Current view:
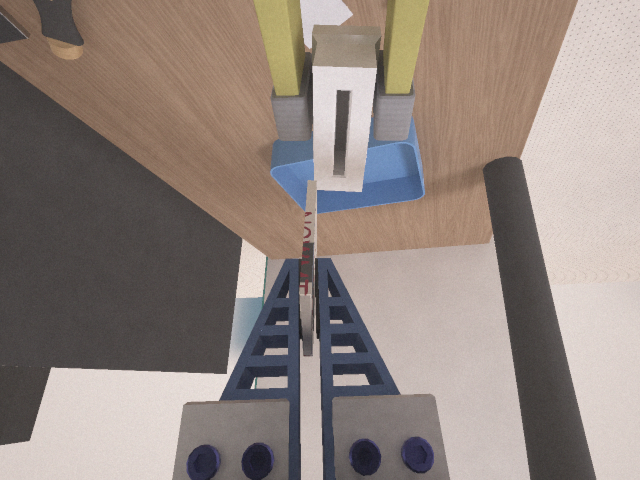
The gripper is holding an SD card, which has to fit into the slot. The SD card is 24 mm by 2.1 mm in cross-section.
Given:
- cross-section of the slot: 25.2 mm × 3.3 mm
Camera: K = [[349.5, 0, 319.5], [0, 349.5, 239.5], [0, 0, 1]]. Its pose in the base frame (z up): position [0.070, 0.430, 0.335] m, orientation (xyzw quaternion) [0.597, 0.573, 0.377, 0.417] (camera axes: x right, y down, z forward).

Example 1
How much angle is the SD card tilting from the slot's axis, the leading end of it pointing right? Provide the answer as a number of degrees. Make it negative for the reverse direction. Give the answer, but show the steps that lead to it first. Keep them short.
Leading end at (312, 217)
30 mm back along its center line: (307, 320)
If it were straight, that would be at (300, 322)
The difference has a component of 6.6 px right
At about 5.0 px/mm, that's 6.6 / 5.0 = 1.3 mm
Its tail end leans asin(1.3 / 30) = 2° that way, so its leading end points left
Answer: -2
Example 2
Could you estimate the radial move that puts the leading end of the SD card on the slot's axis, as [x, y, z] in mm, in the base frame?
[-11.3, 6.7, -3.9]
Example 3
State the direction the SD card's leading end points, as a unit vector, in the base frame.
[0.37, -0.03, -0.93]
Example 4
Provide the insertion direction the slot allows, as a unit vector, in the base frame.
[0.34, 0.02, -0.94]
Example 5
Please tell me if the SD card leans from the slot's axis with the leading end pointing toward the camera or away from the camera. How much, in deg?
Away, 2 degrees
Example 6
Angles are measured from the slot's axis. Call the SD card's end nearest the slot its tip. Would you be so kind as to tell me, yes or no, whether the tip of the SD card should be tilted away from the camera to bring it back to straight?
No
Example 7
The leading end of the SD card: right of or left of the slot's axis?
Left
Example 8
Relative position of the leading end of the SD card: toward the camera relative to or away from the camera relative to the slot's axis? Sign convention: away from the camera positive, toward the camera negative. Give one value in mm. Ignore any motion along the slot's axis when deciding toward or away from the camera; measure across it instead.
12.6
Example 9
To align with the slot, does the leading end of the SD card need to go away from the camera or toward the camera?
Toward
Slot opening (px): (340, 138)
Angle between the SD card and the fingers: 13 degrees
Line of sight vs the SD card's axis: 43 degrees
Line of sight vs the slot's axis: 32 degrees
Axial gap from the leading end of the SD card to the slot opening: 17.7 mm
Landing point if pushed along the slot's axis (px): (317, 174)
